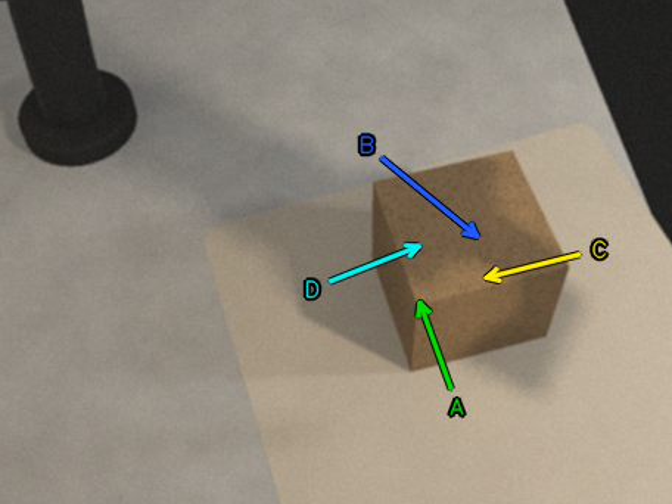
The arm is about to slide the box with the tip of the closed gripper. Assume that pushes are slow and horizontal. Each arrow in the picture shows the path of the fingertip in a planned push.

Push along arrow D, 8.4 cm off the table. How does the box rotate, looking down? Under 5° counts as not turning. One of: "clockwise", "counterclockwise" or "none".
none

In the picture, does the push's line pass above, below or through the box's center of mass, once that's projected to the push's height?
Through it

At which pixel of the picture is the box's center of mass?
[461, 261]

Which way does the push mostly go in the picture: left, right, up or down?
right

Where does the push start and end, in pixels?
From [330, 281] to [418, 246]
